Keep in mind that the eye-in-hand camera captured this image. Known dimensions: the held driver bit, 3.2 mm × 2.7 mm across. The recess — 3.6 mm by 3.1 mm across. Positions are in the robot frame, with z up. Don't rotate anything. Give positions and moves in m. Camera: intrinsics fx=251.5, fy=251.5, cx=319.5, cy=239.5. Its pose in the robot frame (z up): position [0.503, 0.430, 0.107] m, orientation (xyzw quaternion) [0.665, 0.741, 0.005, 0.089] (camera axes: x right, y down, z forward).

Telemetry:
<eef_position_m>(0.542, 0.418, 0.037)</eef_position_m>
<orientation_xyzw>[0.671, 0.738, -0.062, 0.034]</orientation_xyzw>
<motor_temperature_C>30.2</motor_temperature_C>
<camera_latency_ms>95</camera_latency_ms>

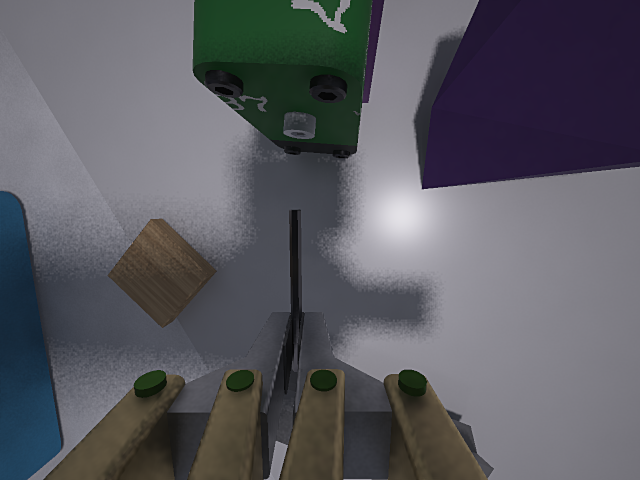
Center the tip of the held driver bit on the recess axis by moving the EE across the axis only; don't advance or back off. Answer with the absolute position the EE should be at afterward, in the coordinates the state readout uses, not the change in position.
(0.542, 0.418, 0.041)
